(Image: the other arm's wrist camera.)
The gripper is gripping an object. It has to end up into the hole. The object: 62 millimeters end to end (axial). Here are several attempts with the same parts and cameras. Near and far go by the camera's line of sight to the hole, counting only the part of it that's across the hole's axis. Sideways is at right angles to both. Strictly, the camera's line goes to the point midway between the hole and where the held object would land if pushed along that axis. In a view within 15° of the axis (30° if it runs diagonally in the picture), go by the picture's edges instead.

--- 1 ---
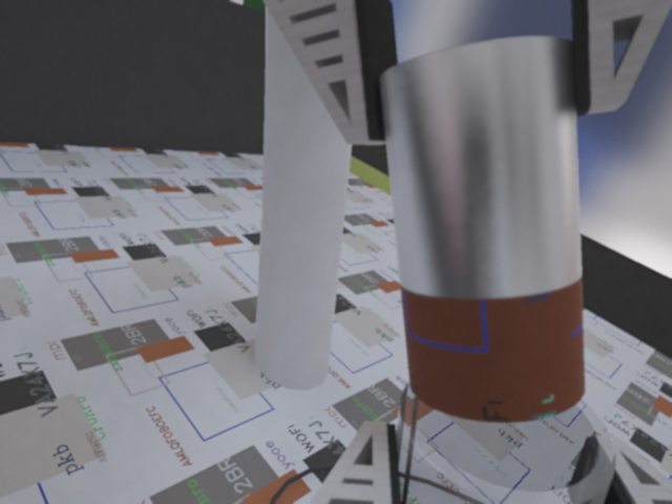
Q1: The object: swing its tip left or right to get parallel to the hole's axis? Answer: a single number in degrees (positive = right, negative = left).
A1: -13

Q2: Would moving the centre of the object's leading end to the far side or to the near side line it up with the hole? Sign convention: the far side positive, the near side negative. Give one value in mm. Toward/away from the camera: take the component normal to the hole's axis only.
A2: -4.2
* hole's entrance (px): (501,416)

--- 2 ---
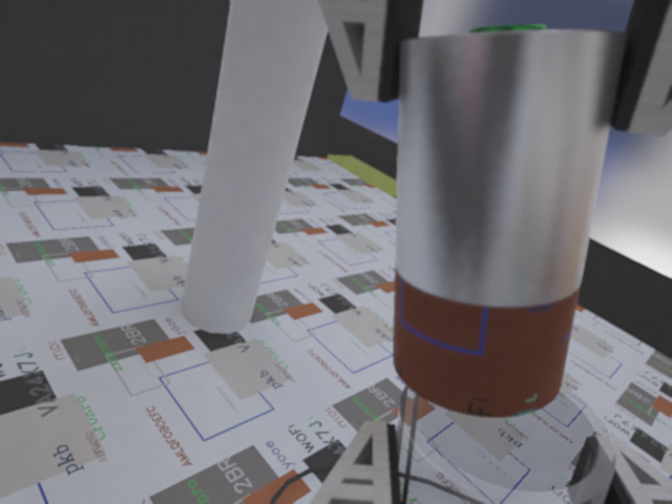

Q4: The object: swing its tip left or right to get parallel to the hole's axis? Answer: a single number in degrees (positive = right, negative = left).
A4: -3

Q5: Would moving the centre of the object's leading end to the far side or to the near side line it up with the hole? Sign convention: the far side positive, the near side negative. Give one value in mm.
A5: -5.9
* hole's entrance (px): (501,416)

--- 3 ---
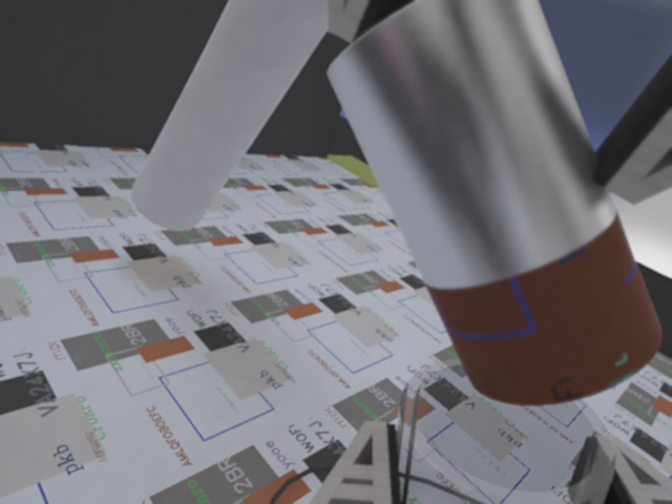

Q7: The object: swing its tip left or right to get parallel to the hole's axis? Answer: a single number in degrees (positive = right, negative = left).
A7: -30
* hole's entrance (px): (501,416)

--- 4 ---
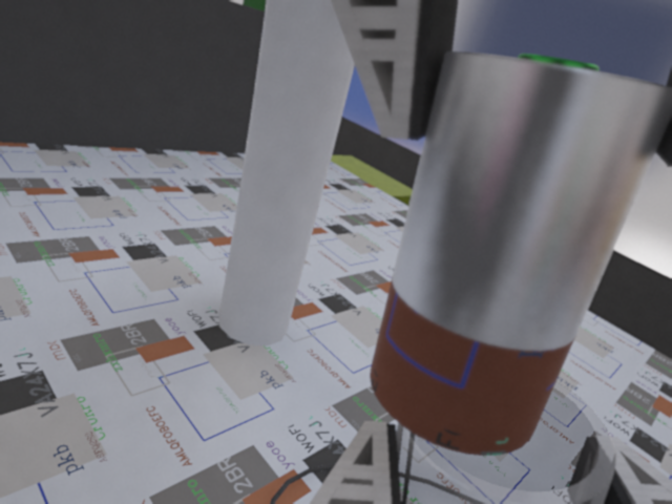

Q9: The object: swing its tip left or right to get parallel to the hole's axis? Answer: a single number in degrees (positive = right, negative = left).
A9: 7

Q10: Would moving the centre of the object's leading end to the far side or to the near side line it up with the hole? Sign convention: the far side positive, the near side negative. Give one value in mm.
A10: -0.4
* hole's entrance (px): (501,416)

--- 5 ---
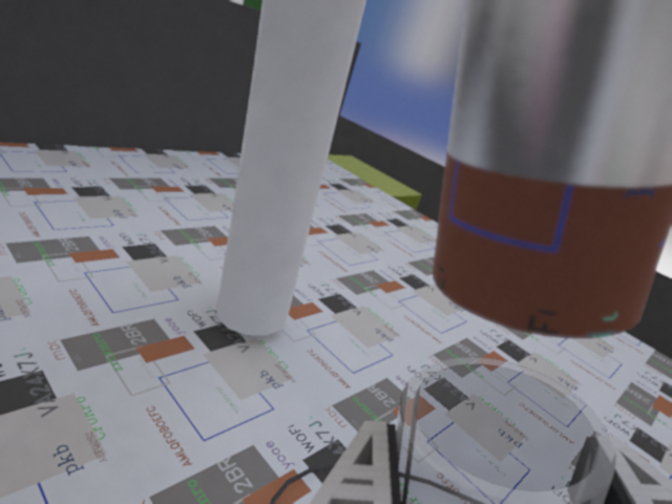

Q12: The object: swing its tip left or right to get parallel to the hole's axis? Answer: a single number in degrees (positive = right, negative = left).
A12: 0

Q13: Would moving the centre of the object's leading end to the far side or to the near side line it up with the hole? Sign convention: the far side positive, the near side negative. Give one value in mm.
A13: 0.0
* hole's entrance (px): (501,416)

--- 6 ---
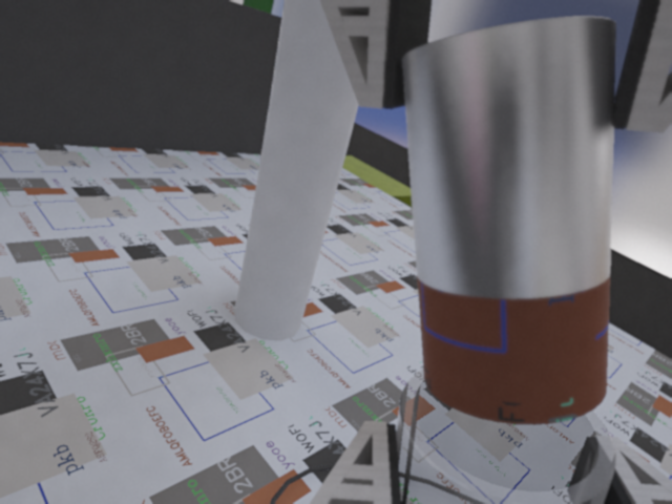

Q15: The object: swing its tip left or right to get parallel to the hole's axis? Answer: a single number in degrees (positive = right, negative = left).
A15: -11

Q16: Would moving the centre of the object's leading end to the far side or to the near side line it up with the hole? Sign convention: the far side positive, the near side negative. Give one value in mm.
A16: -3.7
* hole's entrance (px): (501,416)

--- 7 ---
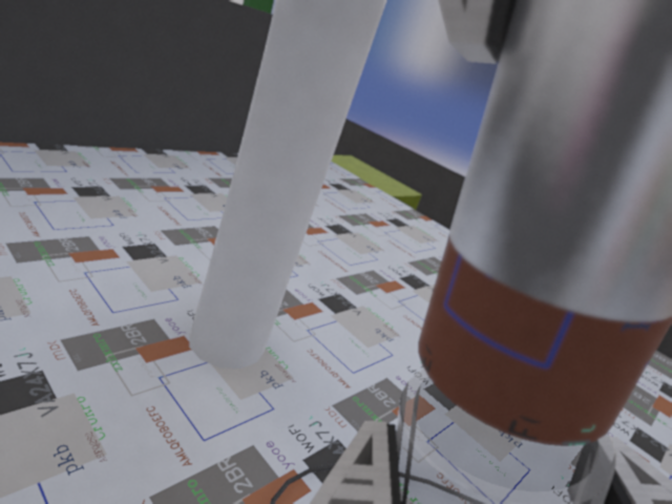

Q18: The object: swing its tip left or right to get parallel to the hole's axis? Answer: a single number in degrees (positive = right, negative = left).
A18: 8

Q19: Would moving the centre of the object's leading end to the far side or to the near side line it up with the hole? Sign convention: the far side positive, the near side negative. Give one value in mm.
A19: 5.2
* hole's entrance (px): (501,416)

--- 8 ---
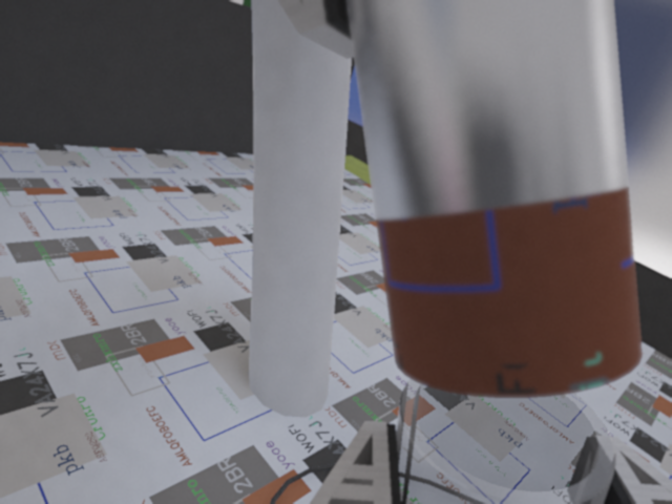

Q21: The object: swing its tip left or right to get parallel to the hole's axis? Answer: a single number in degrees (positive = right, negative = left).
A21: -16

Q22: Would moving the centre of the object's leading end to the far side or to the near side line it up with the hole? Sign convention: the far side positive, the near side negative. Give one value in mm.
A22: 16.0
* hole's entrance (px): (501,416)
